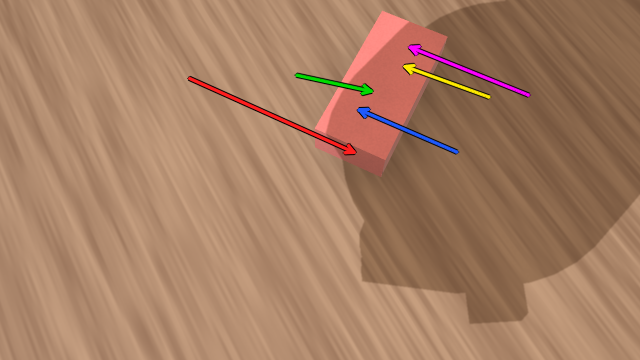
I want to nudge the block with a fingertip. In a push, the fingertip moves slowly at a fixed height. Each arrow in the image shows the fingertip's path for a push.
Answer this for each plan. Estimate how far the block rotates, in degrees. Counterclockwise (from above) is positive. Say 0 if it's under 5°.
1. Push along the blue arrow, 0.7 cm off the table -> -44
